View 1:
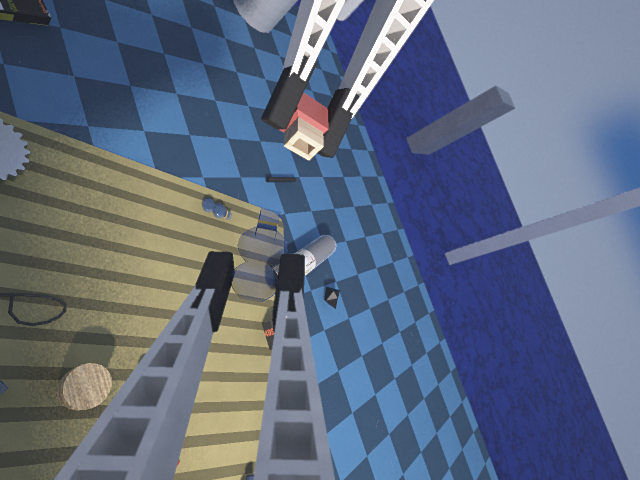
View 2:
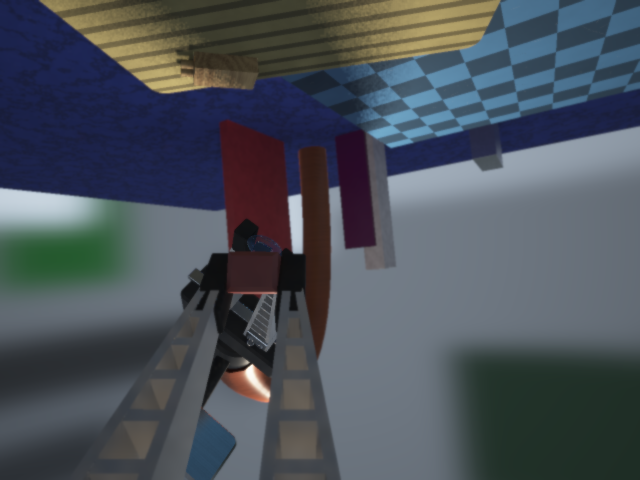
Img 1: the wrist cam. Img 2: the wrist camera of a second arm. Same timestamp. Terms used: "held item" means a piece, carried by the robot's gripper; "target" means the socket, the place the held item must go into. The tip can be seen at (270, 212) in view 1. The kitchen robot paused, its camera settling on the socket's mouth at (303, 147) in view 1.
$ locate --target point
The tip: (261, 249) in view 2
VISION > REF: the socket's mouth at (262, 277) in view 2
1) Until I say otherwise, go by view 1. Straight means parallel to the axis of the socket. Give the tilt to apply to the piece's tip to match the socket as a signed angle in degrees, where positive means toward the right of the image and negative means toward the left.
-8°

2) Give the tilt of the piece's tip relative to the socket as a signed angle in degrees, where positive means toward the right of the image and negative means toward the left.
+8°

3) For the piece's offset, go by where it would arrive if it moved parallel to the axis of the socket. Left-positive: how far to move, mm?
-11 mm

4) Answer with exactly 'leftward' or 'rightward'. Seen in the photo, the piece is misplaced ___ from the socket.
leftward

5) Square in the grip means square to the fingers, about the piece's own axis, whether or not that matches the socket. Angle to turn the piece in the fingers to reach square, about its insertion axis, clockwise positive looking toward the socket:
-7°

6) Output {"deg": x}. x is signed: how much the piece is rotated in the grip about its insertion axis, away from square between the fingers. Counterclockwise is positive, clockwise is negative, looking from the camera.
{"deg": -7}

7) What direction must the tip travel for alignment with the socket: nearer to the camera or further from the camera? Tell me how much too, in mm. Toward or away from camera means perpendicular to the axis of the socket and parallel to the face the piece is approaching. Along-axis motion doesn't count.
Nearer, 10 mm

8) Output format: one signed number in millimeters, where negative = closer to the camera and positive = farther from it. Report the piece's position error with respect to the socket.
10

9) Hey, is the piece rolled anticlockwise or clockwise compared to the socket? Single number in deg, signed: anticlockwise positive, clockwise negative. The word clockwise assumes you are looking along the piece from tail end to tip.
29

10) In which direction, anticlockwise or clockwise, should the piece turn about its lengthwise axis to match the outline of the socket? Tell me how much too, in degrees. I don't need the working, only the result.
Clockwise, 29 degrees

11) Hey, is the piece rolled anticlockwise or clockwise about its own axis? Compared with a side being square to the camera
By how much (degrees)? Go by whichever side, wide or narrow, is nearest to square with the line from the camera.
Anticlockwise, 4 degrees

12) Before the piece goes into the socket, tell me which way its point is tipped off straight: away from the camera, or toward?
Toward

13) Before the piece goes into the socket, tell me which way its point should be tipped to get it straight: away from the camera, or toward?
Away

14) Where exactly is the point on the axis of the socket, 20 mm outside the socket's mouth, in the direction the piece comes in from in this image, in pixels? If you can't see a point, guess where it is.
(303, 187)

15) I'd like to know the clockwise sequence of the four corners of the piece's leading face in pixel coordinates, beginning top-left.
(261, 207), (280, 211), (279, 216), (261, 213)

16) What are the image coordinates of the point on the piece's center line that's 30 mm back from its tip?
(252, 292)

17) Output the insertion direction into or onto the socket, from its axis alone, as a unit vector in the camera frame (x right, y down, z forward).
[-0.01, -0.82, 0.57]

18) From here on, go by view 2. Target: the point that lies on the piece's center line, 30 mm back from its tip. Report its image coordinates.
(267, 246)

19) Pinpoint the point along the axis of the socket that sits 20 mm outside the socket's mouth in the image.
(268, 281)

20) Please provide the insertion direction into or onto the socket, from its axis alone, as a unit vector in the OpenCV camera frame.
[0.02, -0.18, -0.98]

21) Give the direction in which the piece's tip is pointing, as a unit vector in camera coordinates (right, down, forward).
[0.05, 0.02, -1.00]

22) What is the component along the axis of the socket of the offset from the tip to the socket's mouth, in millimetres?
24 mm

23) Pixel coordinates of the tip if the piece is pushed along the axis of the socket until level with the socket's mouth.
(252, 239)

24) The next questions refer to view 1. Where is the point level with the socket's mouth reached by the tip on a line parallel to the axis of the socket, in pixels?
(274, 164)
